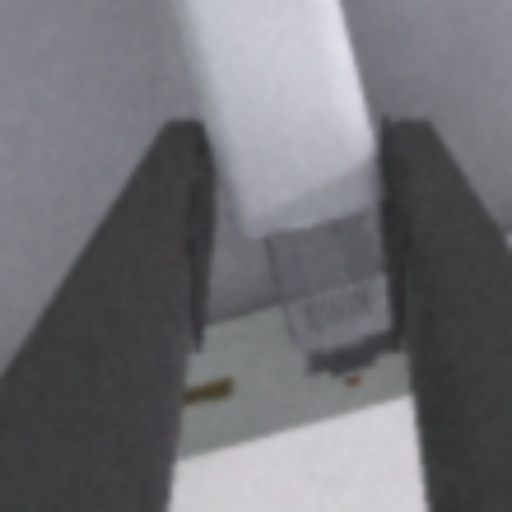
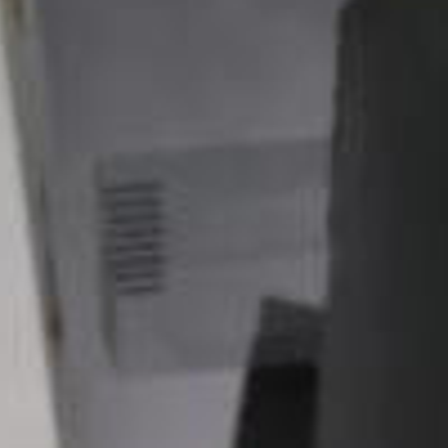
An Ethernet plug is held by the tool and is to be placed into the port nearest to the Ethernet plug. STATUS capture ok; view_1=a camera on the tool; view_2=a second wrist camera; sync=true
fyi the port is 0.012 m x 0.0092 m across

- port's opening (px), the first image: (353, 351)
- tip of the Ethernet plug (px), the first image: (342, 334)
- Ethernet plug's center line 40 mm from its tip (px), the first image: (256, 3)
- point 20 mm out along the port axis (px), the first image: (299, 201)
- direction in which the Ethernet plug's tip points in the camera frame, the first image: [0.25, 0.95, 0.17]
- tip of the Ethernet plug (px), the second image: (104, 269)
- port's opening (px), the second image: (51, 268)
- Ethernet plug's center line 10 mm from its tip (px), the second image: (270, 252)
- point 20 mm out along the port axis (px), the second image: (383, 232)
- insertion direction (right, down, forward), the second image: [-0.99, 0.10, -0.07]
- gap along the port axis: 3.2 mm
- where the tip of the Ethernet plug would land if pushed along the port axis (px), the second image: (50, 274)
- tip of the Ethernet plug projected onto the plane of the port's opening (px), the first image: (351, 357)
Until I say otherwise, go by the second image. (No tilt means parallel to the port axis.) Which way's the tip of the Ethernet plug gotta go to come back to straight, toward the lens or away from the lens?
Away
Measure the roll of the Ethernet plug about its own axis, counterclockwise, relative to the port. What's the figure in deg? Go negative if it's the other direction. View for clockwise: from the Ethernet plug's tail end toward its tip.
2.6
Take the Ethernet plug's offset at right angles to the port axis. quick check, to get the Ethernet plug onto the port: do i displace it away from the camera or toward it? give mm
away from the camera, 1.5 mm
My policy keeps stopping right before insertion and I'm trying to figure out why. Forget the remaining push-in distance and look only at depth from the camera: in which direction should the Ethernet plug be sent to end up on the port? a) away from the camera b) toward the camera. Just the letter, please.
a
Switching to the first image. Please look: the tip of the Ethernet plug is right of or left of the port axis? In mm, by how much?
left, 0.5 mm
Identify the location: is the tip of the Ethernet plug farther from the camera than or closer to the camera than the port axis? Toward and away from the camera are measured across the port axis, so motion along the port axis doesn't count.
closer
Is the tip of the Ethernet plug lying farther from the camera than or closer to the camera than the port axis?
closer
